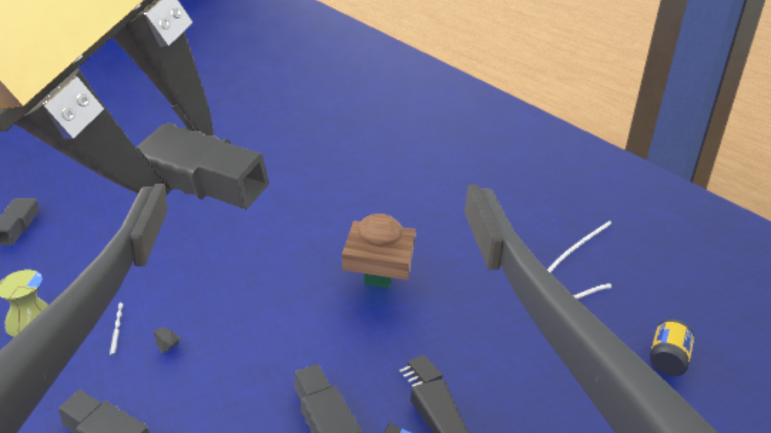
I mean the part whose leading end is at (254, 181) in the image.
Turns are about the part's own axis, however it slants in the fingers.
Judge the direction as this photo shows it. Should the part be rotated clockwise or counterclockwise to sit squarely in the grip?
Counterclockwise
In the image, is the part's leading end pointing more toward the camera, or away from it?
Toward
